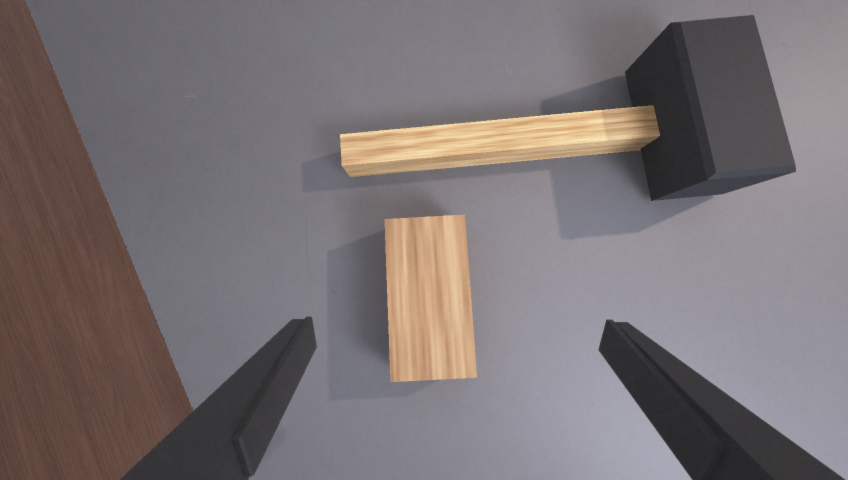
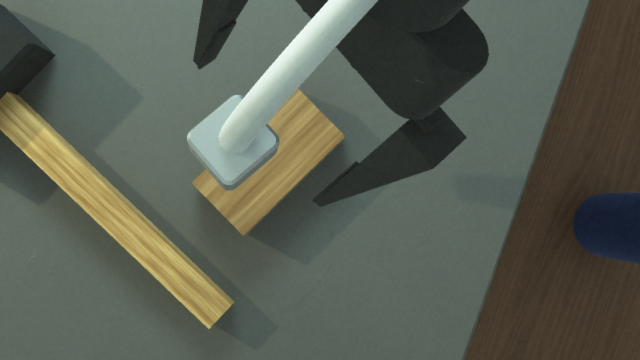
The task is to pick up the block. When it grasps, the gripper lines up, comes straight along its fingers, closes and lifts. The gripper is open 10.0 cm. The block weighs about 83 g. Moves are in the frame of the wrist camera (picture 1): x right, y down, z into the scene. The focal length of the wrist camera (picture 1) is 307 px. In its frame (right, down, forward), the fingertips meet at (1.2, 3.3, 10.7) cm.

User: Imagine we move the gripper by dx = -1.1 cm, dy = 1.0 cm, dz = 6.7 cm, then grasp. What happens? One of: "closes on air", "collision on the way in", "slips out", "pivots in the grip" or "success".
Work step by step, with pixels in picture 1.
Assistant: Open fingertips: (337, 314) and (513, 315)
Their height above the table: 3.6 cm
Way in: clear.
Between the pads: nothing. They close 0.4 cm short of it.
Answer: closes on air
